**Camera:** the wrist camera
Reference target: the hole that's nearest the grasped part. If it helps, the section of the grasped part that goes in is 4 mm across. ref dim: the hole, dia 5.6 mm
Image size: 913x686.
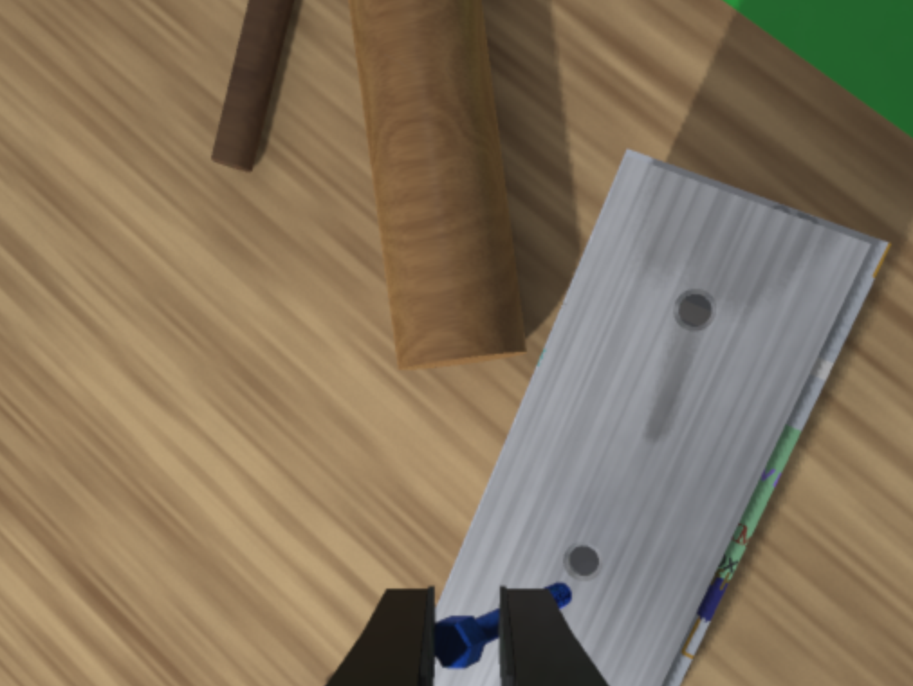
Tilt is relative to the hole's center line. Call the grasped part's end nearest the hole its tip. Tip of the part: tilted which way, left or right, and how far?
18.1° to the right

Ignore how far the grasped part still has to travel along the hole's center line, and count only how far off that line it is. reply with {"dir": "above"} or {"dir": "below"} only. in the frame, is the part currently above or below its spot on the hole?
{"dir": "below"}
